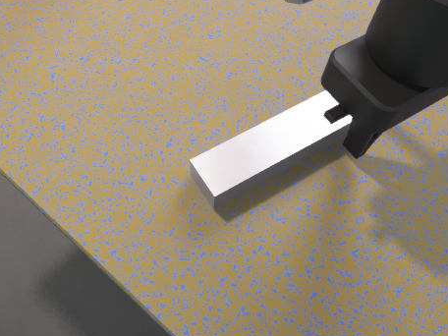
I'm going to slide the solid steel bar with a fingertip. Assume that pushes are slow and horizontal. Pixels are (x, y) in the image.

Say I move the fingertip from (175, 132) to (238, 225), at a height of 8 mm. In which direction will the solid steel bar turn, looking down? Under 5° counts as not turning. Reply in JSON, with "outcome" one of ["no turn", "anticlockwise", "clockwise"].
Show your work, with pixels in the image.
In the image, it goes mostly down.
The center of mass is at (282, 142).
The push's line passes left of the center of mass.
Pushing down, left of the center of mass, turns it counterclockwise.
Answer: {"outcome": "anticlockwise"}
